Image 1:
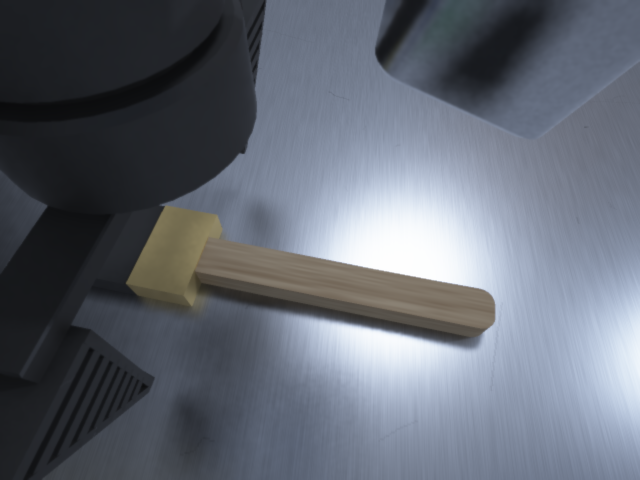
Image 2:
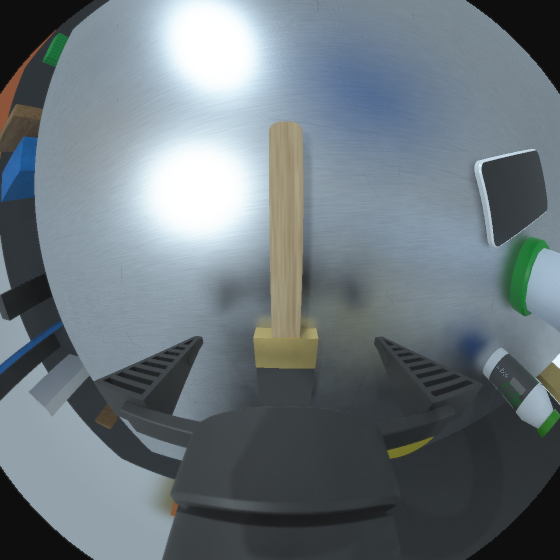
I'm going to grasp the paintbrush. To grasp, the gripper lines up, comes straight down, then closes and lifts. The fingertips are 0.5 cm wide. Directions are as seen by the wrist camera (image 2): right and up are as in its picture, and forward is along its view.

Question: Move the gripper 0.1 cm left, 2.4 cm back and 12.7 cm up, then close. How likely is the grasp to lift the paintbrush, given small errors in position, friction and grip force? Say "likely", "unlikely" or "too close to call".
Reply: unlikely

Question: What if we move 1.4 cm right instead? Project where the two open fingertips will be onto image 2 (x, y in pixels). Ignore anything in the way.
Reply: [223, 341] and [393, 338]

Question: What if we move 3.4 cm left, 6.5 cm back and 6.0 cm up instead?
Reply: [80, 225] and [369, 198]

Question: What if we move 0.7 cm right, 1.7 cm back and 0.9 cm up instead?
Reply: [202, 332] and [399, 331]

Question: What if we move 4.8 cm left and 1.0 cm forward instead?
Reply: [150, 330] and [297, 339]

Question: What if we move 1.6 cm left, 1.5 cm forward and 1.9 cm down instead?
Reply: [192, 356] and [341, 361]

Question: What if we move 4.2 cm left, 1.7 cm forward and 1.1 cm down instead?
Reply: [162, 343] and [304, 352]
